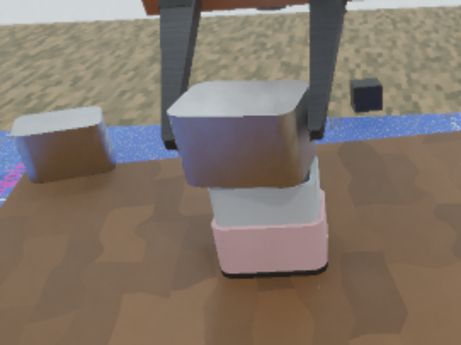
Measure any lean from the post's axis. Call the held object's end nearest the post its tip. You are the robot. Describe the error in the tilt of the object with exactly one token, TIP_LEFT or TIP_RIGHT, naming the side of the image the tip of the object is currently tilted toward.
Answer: TIP_RIGHT
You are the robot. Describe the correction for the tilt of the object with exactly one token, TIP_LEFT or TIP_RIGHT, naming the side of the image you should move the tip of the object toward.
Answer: TIP_LEFT
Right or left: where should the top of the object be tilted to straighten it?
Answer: right
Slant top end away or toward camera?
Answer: away
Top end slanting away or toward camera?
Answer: toward
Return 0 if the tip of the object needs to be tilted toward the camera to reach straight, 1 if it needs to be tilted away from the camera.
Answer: 0
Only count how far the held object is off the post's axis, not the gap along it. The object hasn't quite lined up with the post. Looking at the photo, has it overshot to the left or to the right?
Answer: It has overshot to the left.
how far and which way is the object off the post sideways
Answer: 4.9 mm left
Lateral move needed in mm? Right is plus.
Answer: 4.9 mm
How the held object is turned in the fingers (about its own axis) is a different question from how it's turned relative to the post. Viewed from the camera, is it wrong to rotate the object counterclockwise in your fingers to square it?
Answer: No
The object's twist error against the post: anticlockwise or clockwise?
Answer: The twist error is clockwise.
